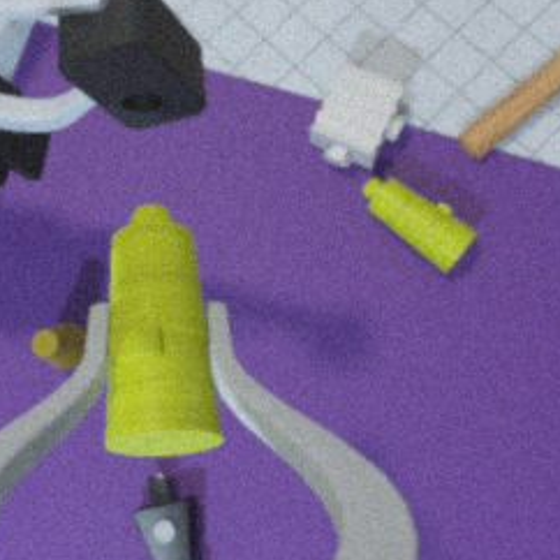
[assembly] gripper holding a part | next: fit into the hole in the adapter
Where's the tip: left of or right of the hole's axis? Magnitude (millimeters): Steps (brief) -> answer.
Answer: Tip at (151, 211), hole at (142, 104)
Gap along the axis ≈ 27.5 mm
Pushed straight in, it lands at (145, 94)
Its miss has a component of 3.1 px right
Scale that way ≈ 4.5 px/mm
Offset = 3.1 / 4.5 = 0.7 mm
Answer: right, 0.7 mm
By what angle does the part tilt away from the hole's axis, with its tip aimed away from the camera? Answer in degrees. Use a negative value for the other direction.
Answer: 7
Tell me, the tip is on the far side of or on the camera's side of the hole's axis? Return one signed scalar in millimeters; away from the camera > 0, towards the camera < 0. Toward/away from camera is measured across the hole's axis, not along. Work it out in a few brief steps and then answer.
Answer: Tip at (151, 211), hole at (142, 104)
Gap along the axis ≈ 27.5 mm
Pushed straight in, it lands at (145, 94)
Its miss has a component of 10.0 px towards the camera
Scale that way ≈ 2.13 px/mm
Offset = 10.0 / 2.13 = 4.7 mm
Answer: -4.7
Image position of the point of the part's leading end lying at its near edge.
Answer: (150, 204)
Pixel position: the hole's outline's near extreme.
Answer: (142, 94)
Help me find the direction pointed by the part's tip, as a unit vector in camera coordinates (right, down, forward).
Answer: [-0.05, -0.86, 0.52]
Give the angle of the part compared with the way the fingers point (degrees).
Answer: 37°
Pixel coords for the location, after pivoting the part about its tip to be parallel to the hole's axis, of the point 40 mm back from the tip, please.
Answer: (161, 413)
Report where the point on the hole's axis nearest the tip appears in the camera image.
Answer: (148, 219)
